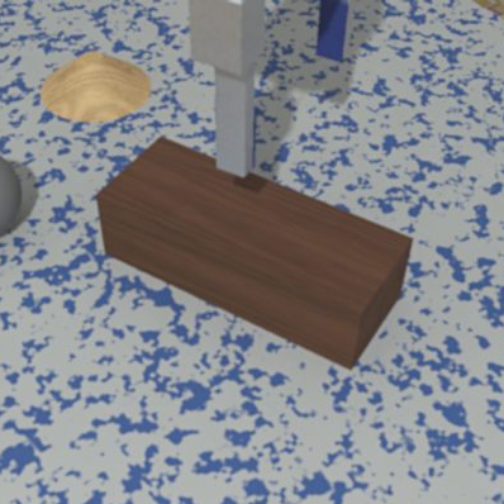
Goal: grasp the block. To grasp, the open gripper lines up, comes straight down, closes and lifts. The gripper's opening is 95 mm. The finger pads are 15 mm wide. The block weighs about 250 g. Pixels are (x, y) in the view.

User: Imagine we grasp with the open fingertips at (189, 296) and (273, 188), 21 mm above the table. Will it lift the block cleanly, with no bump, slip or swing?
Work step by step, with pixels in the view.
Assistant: Way in: clear.
The fingers overlap it by 24 mm from their tips.
Width at the pads: 59 mm
Once gripped, the pads press on it head-on.
Weight: about 250 g
Center of mass: (250, 246), 11 mm horizontally from the middle of where it's gripped
The pads can hold that.
Answer: Yes.
